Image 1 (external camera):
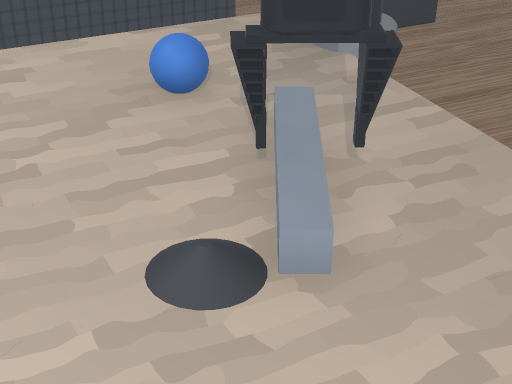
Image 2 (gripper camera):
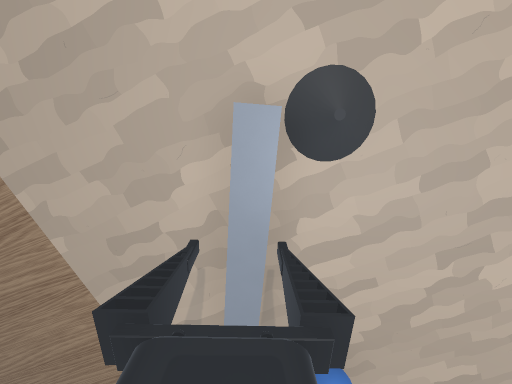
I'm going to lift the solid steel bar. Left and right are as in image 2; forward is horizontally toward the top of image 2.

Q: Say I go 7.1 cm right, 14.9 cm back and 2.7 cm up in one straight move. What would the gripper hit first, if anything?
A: Nothing
